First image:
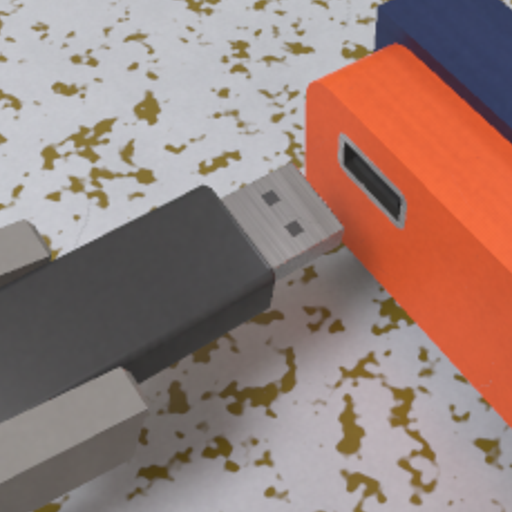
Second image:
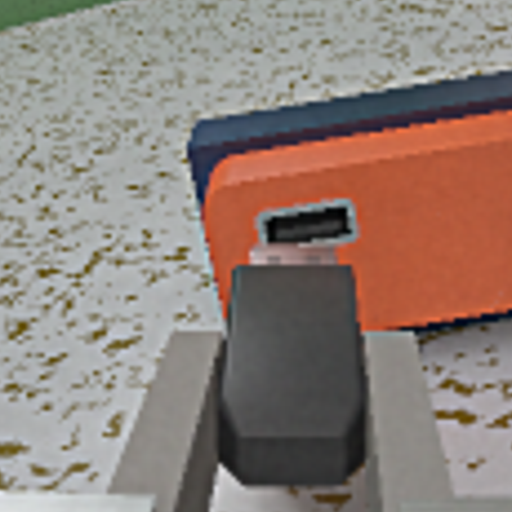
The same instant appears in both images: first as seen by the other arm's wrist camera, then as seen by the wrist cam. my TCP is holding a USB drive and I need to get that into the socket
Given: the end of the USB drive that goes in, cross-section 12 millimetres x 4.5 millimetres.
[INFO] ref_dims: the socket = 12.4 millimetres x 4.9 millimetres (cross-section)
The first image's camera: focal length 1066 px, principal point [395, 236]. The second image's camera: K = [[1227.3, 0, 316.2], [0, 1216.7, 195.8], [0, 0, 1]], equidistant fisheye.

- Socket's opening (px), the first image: [371, 181]
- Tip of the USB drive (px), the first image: [316, 202]
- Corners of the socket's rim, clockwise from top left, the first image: [344, 139], [401, 198], [398, 222], [343, 164]
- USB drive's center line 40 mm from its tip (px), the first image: [34, 356]
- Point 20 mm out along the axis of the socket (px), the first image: [242, 249]
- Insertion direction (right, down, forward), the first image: [0.79, -0.45, 0.43]
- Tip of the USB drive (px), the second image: [294, 258]
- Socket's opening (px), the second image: [307, 226]
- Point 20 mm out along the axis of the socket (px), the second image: [306, 282]
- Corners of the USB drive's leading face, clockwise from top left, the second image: [251, 244], [336, 244], [336, 272], [252, 273]
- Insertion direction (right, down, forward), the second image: [0.00, -0.34, 0.94]
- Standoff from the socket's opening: 7.2 mm
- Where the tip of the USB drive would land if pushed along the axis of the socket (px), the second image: [295, 239]
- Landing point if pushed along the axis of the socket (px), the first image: [361, 179]
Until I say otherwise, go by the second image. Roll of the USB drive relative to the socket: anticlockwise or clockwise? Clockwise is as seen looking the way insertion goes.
Clockwise
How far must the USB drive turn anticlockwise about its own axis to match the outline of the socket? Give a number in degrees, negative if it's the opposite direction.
+10
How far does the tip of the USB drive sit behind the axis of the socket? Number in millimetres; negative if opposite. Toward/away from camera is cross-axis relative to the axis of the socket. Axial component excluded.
+2.1
